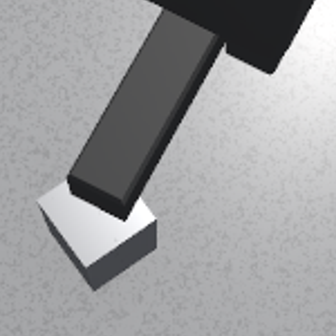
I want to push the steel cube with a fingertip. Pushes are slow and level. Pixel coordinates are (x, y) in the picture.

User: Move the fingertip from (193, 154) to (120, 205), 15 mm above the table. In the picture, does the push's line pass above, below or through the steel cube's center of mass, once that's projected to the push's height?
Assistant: Through it

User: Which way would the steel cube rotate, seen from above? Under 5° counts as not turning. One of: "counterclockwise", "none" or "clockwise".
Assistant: none
